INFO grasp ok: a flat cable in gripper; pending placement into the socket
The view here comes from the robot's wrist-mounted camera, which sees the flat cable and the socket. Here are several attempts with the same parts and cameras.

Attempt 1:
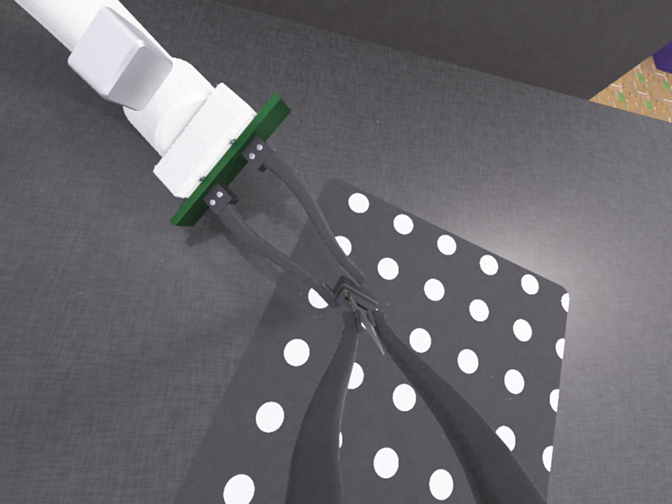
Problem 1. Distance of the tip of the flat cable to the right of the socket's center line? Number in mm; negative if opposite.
-3.4

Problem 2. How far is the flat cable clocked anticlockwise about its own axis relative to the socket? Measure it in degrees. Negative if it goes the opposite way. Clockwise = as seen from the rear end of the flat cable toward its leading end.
-36

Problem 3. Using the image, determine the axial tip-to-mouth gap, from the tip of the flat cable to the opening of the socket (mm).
0.8 mm

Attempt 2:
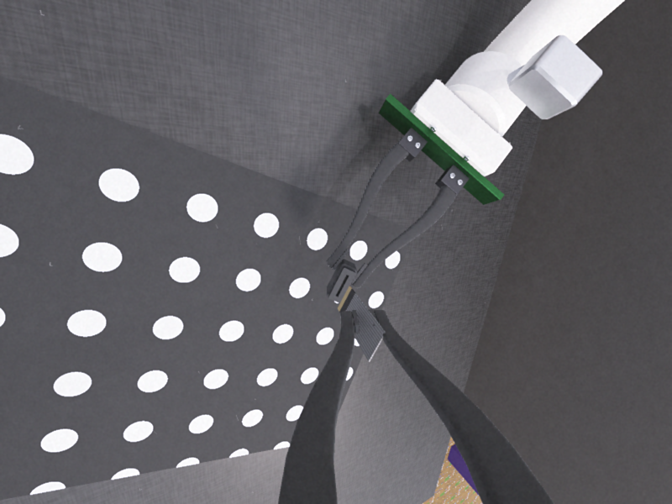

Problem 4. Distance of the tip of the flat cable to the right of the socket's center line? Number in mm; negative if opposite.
0.1

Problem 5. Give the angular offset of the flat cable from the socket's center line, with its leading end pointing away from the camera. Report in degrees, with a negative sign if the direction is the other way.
-10

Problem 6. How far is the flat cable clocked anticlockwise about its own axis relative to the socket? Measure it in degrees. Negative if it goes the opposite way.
0

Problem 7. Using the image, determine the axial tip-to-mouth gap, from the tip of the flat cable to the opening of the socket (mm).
23.4 mm

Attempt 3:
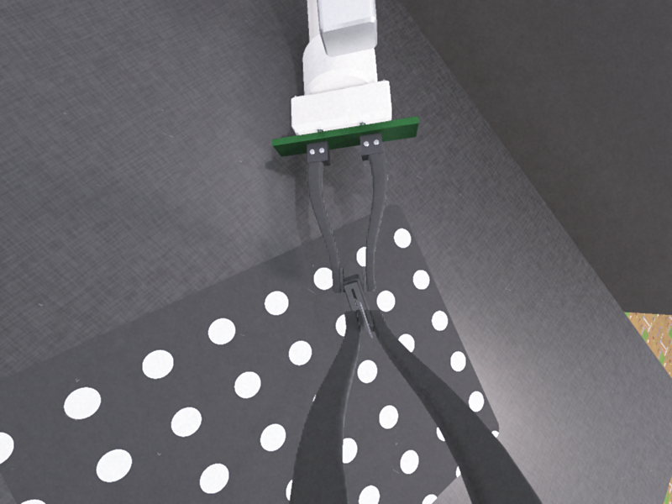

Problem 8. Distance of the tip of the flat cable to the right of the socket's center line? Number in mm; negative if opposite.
2.8

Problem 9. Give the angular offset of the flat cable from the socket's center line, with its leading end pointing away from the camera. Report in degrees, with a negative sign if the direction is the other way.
14

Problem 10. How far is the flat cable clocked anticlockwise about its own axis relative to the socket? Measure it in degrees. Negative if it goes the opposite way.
0

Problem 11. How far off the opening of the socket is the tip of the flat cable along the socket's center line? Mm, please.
Unclear from this far: about 16 to 38 mm. A closer look would settle it.

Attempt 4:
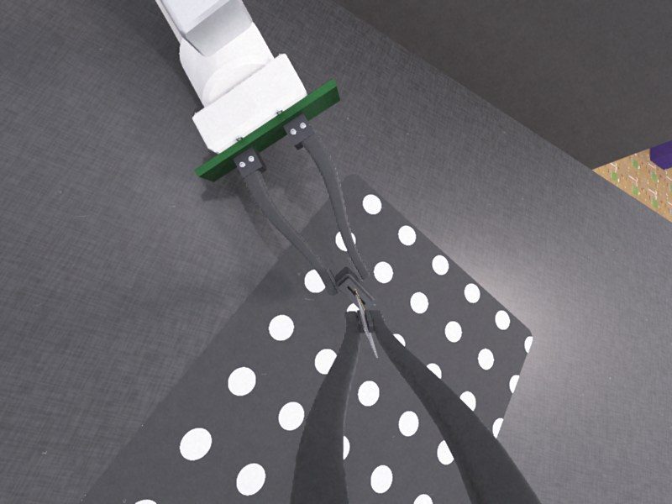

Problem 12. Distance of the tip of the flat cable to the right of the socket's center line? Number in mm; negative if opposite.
1.3

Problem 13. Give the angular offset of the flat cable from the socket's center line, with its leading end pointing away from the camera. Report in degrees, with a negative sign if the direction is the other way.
-1

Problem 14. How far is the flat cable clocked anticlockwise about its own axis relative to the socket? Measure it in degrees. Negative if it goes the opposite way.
-20

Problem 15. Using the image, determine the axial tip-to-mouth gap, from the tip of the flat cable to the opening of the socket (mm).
11.4 mm

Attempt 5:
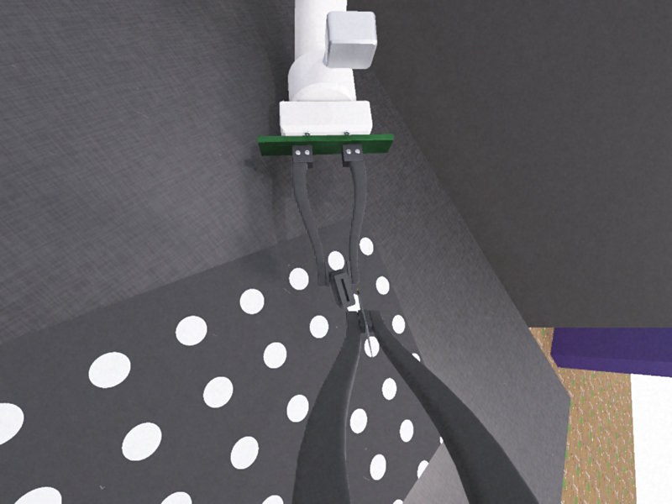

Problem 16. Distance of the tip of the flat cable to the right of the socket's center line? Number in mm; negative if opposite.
2.7

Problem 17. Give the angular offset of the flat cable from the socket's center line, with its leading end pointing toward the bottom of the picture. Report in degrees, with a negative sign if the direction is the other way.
-13

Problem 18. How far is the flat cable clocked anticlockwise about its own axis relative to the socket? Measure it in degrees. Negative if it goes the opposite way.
-5

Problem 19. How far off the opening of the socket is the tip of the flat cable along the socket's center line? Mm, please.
Unclear when looking along the axis: about 24 to 46 mm. A look from the side would help.

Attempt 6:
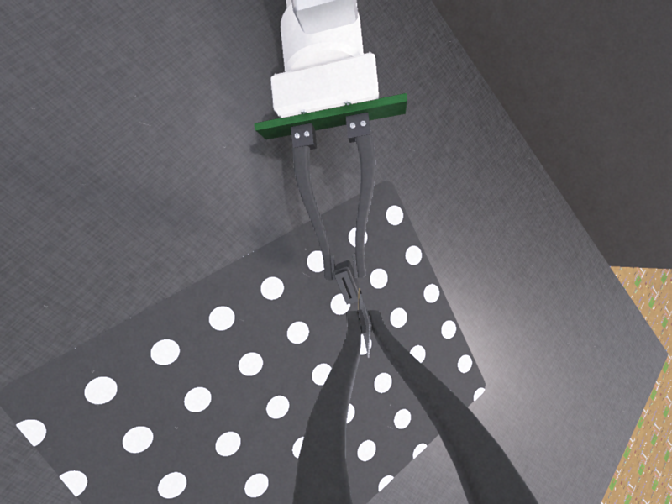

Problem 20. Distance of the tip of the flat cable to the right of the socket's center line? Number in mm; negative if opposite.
9.0

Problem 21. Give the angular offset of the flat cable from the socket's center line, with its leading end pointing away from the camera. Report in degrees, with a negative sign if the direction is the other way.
3

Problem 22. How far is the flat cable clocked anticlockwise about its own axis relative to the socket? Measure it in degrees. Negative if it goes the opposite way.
-22

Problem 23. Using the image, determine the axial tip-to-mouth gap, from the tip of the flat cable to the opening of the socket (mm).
30.0 mm

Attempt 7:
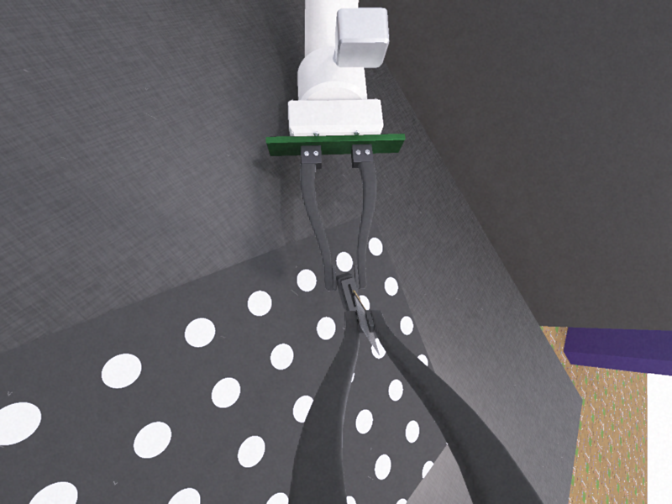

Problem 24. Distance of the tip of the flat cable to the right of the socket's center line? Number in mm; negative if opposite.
-0.5

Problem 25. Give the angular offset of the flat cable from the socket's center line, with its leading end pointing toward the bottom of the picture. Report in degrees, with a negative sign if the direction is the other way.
-11

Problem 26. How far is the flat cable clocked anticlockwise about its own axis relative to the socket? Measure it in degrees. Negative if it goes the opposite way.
16

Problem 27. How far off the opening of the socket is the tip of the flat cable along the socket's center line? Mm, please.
Unclear when looking along the axis: about 21 to 43 mm. A look from the side would help.

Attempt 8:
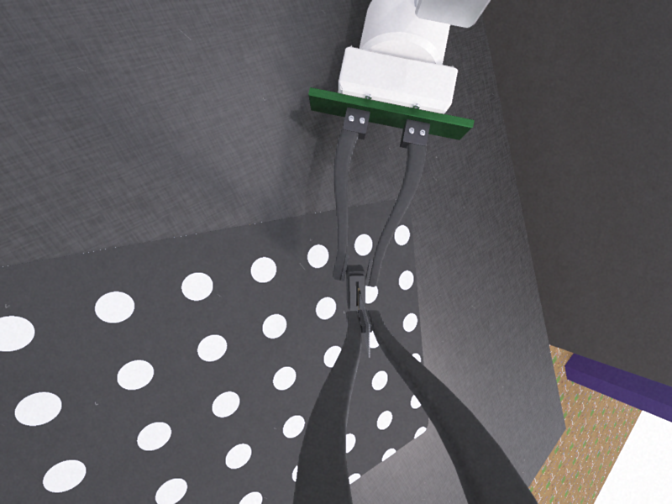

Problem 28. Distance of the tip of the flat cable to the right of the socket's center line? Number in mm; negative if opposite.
0.0

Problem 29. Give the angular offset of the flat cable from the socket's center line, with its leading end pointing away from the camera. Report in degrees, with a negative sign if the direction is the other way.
0

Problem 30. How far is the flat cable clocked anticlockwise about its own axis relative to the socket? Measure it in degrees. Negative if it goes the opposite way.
0

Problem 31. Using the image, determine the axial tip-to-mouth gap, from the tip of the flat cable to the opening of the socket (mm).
12.0 mm
